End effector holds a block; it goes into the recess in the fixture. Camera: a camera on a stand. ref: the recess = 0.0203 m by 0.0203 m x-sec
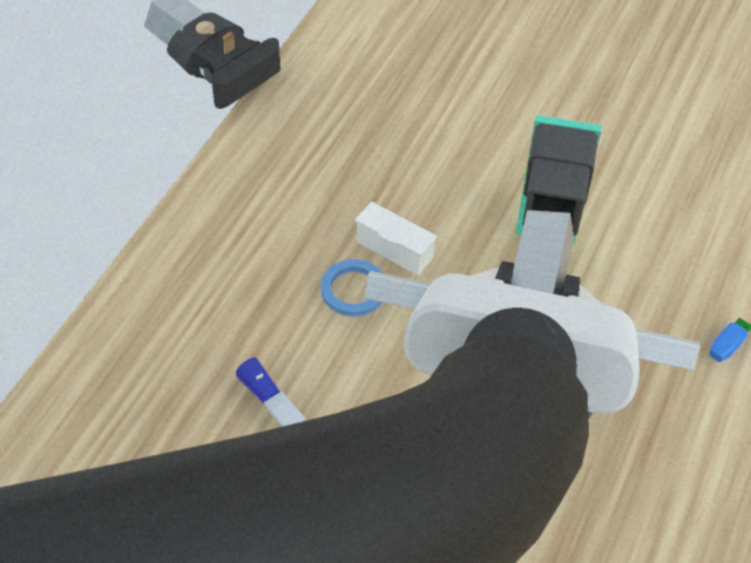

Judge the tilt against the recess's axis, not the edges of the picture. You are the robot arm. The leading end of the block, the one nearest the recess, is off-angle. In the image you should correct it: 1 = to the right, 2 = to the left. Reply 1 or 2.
2
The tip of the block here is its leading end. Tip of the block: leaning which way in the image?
Right
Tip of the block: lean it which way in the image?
Left
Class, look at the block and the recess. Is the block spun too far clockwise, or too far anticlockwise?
anticlockwise
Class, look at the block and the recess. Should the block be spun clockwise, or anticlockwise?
clockwise
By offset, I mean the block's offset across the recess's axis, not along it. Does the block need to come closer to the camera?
No.
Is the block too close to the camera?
Yes.
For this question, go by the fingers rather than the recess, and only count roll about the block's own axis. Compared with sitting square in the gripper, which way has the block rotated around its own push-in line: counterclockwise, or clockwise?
It has rotated counterclockwise, by 13 degrees.
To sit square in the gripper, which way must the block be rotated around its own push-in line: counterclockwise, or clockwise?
It must be rotated clockwise, by 13 degrees.
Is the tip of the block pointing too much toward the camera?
Yes
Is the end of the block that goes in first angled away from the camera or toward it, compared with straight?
toward
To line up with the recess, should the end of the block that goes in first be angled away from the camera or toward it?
away
